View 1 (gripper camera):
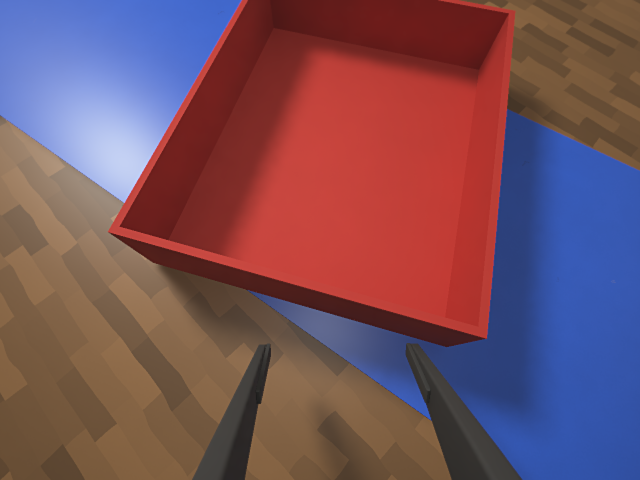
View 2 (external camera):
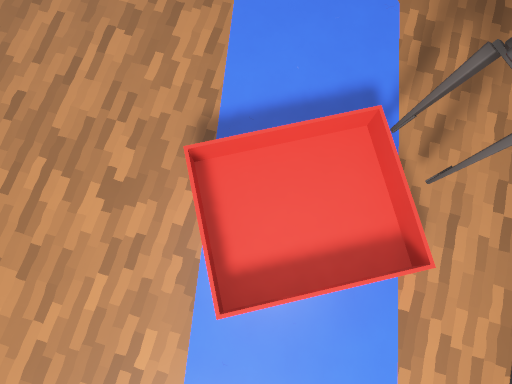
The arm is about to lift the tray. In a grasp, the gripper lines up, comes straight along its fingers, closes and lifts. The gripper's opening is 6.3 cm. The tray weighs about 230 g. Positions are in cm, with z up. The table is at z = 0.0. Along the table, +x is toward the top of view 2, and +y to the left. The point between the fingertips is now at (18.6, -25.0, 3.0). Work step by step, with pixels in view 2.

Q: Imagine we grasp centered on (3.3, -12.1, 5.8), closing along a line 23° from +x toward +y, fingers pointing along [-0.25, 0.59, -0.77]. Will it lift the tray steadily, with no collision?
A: Open fingertips: (285, 269) and (313, 334)
Their height above the table: 5.8 cm
Way in: clear.
Between the pads: nothing. They close 1.3 cm short of it.
Answer: No
